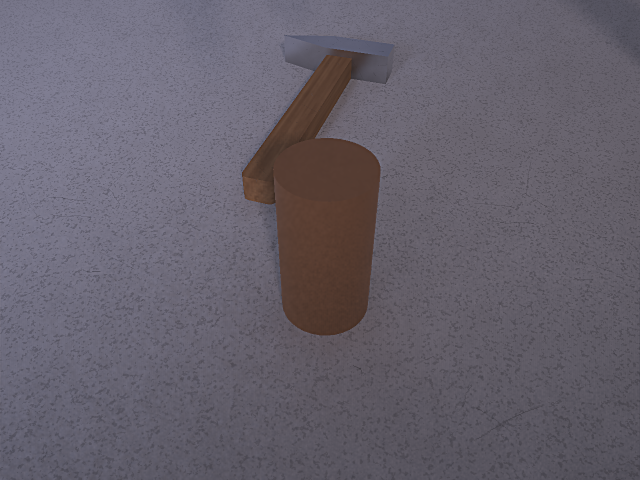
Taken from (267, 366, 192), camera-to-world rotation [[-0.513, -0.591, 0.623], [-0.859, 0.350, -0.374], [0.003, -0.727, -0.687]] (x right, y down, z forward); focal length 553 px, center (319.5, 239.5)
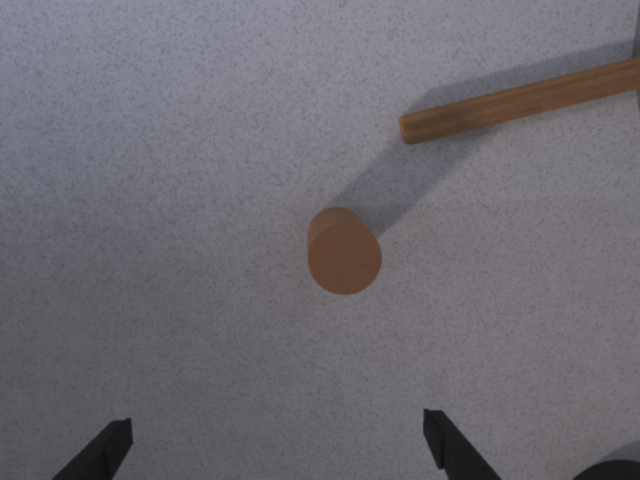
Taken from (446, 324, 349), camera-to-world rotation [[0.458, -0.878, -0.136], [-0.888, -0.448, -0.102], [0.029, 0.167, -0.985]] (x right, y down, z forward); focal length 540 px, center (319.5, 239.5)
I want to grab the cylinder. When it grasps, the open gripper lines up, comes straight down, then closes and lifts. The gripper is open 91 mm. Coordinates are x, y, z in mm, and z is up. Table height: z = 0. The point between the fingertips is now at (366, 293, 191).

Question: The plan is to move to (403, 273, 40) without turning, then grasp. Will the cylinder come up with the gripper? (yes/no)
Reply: yes

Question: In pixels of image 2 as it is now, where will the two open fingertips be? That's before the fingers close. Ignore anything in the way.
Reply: (271, 257) and (426, 253)

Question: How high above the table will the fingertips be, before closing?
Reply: 40 mm
